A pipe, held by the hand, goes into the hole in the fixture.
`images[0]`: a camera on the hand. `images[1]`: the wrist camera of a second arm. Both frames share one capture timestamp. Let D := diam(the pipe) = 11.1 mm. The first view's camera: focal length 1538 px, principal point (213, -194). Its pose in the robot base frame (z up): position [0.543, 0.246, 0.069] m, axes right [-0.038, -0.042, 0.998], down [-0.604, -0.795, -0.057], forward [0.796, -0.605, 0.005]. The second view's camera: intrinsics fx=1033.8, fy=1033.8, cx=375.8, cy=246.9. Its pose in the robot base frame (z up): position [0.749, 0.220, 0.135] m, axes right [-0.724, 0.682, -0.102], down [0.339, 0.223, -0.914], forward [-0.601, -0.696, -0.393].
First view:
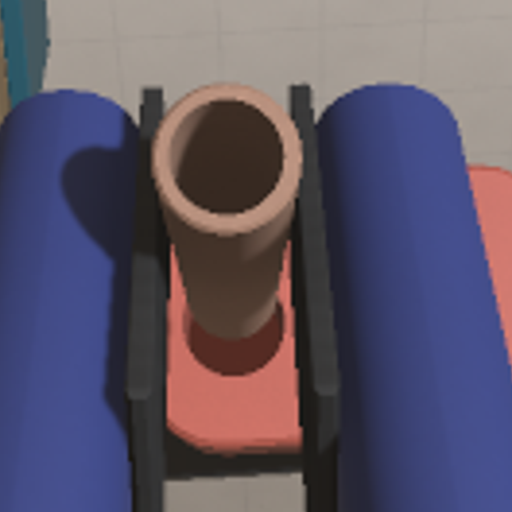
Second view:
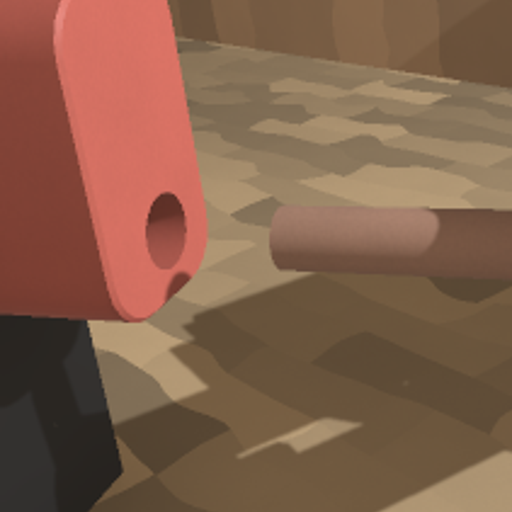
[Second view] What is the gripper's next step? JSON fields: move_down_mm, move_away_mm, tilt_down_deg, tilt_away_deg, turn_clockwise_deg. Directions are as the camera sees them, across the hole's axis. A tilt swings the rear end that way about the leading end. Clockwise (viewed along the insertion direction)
{"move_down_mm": -0.5, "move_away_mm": 1.1, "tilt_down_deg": 0, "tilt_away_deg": 0, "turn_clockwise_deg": 0}
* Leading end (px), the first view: (231, 291)
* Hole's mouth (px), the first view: (233, 322)
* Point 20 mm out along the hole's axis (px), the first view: (232, 305)
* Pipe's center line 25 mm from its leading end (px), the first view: (230, 262)
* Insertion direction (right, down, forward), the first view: [0.02, 0.41, 0.91]
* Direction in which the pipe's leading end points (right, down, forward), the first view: [0.02, 0.41, 0.91]
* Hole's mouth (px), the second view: (166, 231)
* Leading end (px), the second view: (283, 238)
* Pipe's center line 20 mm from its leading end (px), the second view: (395, 241)
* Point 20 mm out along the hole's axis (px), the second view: (269, 234)
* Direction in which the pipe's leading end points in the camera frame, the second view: [-0.94, -0.03, 0.33]
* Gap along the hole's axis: 23 mm
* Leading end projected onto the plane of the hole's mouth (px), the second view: (163, 233)
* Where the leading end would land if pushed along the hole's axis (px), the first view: (233, 312)
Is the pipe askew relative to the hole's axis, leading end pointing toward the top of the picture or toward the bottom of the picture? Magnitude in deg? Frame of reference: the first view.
0°
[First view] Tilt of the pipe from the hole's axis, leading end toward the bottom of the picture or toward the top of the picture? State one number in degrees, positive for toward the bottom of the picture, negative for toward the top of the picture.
0
